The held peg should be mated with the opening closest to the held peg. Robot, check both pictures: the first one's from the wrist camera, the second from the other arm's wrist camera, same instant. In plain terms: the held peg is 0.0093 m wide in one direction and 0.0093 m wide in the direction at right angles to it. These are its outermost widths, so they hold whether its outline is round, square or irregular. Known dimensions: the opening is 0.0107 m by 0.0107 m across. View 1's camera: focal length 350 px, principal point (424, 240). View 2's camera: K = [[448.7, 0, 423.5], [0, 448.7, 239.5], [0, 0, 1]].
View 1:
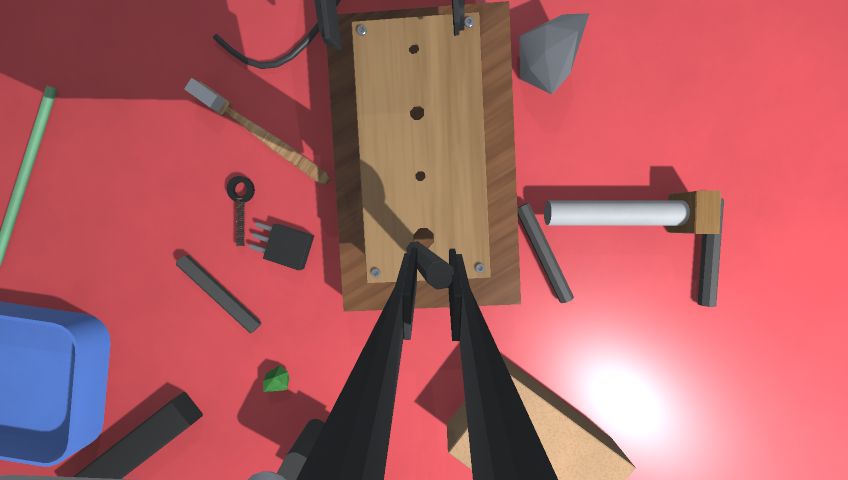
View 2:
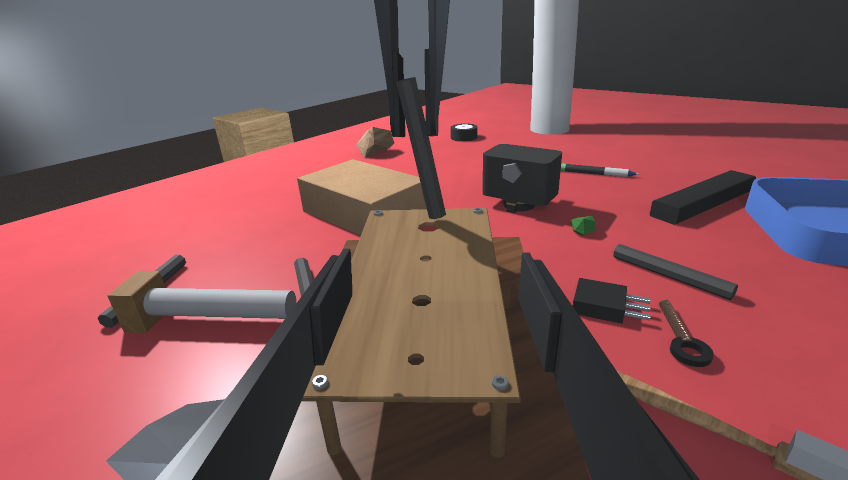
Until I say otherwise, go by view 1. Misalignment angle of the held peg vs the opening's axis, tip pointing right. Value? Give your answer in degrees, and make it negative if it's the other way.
-10

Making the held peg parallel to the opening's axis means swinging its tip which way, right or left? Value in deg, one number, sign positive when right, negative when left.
10
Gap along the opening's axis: 0.0036 m
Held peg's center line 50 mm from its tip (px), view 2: (416, 123)
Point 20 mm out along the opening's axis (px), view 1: (421, 239)
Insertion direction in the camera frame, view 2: [0.05, 0.88, 0.47]
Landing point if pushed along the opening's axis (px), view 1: (415, 249)
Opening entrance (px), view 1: (423, 238)
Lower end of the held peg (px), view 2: (437, 215)
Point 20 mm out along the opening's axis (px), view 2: (427, 191)
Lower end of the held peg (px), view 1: (415, 250)

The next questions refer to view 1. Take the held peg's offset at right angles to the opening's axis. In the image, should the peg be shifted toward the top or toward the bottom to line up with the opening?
Toward the top

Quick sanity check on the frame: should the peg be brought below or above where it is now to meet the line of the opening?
Above
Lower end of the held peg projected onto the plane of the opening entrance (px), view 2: (437, 221)
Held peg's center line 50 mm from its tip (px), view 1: (430, 265)
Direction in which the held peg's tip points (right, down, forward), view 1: [-0.14, -0.09, 0.99]
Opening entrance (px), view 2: (428, 226)

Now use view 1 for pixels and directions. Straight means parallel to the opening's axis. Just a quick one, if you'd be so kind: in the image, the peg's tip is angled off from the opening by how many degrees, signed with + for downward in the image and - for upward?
-2°
